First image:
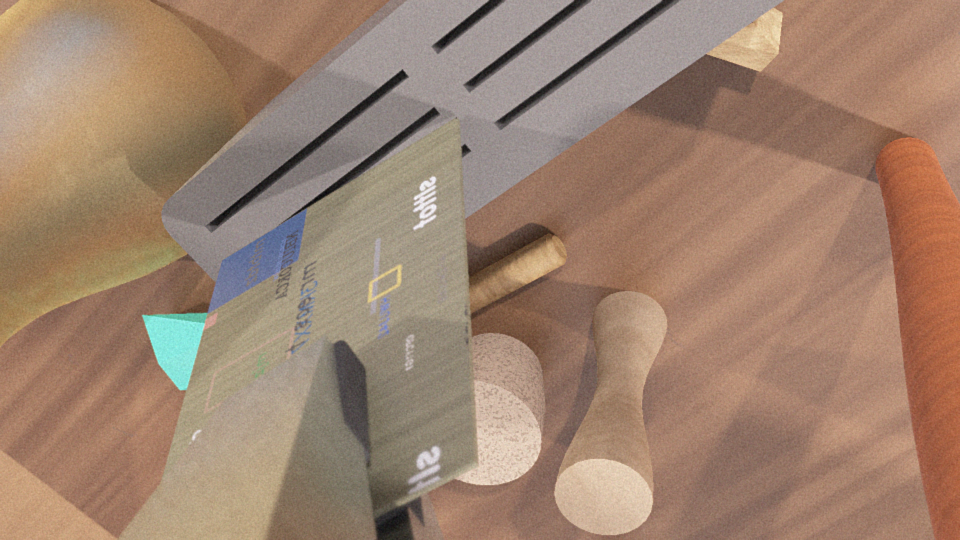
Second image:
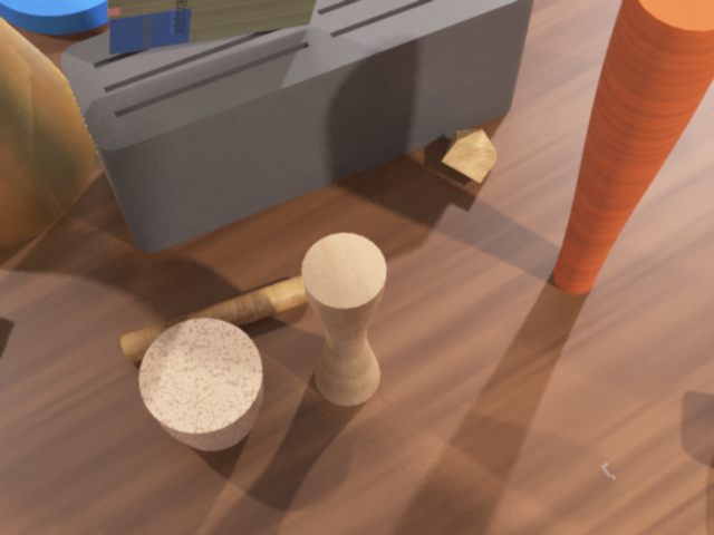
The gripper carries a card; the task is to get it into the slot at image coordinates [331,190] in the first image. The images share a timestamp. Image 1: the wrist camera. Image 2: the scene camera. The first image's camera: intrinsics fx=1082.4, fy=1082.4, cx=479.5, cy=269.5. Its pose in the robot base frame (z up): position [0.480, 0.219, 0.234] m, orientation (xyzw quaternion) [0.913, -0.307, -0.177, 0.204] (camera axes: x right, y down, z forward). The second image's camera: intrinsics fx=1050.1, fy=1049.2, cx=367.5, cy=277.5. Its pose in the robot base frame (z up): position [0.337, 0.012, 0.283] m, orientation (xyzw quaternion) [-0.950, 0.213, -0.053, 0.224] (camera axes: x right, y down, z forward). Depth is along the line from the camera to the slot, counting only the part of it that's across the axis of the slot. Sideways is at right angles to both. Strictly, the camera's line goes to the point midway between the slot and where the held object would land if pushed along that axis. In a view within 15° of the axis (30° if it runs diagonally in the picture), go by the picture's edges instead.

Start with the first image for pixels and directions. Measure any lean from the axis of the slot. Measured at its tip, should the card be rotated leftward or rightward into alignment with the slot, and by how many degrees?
Rightward, 14°

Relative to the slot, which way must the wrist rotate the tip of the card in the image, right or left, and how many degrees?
Right, 14 degrees
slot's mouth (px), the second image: (201, 55)
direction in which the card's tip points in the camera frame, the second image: [-0.21, 0.30, 0.93]
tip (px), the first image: (336, 192)
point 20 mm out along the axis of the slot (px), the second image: (190, 4)
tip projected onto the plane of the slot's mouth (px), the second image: (214, 50)
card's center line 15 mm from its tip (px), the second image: (216, 7)
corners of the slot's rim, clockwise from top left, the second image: (105, 87), (292, 19), (294, 24), (107, 92)
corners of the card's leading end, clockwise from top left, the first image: (228, 255), (450, 120), (453, 123), (231, 259)
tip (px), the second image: (211, 38)
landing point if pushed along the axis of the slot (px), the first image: (345, 180)
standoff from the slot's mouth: 5.2 mm
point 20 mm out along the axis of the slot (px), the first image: (295, 238)

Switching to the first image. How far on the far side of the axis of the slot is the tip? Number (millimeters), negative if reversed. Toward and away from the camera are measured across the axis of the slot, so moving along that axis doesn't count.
-3.5

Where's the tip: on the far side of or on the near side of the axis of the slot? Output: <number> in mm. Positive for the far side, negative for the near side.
-3.5

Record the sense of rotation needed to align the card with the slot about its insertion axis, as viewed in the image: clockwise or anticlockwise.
anticlockwise

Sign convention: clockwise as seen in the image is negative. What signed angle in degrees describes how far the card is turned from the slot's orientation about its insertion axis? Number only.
-8

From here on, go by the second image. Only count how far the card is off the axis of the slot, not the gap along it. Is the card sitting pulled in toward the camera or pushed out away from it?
Pushed out away from the camera, 0.7 mm.
